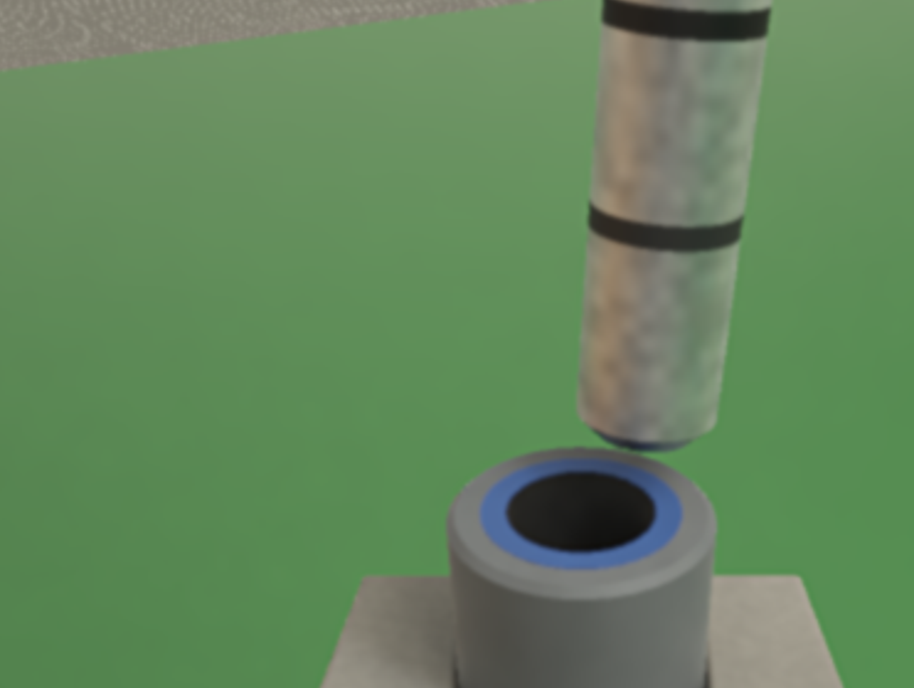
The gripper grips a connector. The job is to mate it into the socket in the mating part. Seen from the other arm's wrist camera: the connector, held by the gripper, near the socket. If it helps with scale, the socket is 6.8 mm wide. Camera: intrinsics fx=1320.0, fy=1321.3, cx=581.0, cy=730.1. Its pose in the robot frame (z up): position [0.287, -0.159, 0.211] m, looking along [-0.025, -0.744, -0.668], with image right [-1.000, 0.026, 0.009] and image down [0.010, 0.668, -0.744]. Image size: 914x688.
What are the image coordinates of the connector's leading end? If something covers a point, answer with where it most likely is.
[644, 432]
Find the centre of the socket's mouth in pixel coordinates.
[581, 511]
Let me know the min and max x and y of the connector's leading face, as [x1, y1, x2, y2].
[595, 412, 692, 453]
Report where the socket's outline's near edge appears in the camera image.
[579, 554]
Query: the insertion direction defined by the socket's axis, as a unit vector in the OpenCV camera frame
[0.00, 0.74, 0.67]
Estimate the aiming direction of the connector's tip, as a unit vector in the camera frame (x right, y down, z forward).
[-0.06, 0.80, 0.59]
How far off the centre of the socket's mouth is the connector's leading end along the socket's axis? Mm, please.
2.1 mm
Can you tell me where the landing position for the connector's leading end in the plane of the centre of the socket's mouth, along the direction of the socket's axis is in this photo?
[642, 473]
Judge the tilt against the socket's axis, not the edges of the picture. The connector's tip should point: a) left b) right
b
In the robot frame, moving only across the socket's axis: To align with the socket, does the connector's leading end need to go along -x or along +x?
+x
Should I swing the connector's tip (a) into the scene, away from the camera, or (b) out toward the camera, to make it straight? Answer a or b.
a
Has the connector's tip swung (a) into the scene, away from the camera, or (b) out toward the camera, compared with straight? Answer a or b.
b
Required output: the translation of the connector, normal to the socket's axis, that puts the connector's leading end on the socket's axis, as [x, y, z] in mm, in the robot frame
[3.0, 3.2, 0.0]
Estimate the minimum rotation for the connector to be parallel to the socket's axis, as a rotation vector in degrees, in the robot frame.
[-6, 4, 0]
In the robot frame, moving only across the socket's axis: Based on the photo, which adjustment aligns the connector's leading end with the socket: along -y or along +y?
+y
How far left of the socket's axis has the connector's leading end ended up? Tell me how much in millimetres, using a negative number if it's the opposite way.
-2.8
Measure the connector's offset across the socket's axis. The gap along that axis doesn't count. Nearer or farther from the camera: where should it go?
nearer
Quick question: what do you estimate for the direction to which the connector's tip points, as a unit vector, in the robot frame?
[0.06, 0.10, -0.99]
